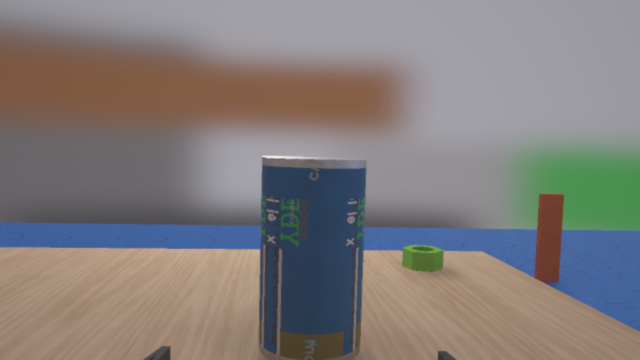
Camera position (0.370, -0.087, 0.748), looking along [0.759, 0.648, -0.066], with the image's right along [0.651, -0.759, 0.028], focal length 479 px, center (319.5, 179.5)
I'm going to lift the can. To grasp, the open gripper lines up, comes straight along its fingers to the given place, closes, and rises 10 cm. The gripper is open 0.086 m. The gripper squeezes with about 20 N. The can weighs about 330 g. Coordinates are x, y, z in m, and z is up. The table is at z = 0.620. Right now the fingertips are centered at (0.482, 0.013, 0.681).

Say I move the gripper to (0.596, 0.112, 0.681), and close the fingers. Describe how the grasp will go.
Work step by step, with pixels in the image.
Open fingertips: (243, 252) and (378, 255)
Their height above the table: 0.061 m
Way in: clear.
The fingers overlap it by 0.029 m from their tips.
Width at the pads: 0.064 m
Once gripped, the pads press on it about 5° from head-on.
Weight: about 330 g
Center of mass: (311, 252)
The pads can hold that.
Answer: It's held firmly, and lifts cleanly.

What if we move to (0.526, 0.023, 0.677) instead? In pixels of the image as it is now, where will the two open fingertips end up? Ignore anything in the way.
(254, 323) and (465, 327)

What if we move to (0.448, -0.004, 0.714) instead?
(83, 286) and (441, 293)

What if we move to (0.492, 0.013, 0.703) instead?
(198, 280) and (454, 286)

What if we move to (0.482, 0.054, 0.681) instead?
(110, 322) and (339, 326)
